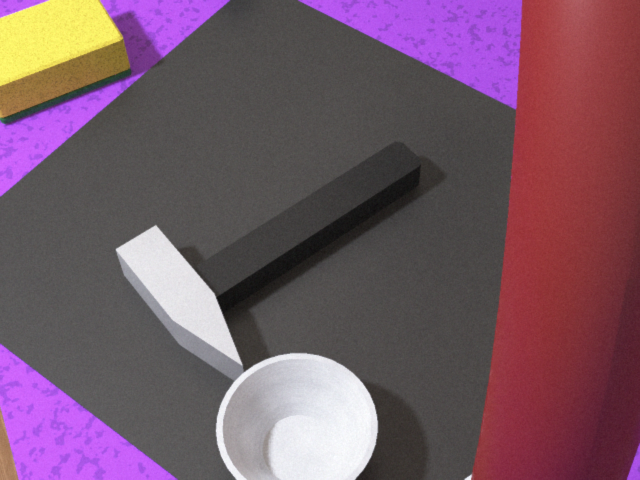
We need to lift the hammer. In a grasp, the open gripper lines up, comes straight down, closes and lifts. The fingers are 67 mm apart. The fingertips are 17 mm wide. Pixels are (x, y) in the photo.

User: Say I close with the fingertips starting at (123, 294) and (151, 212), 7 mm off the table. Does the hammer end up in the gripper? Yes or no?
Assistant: No
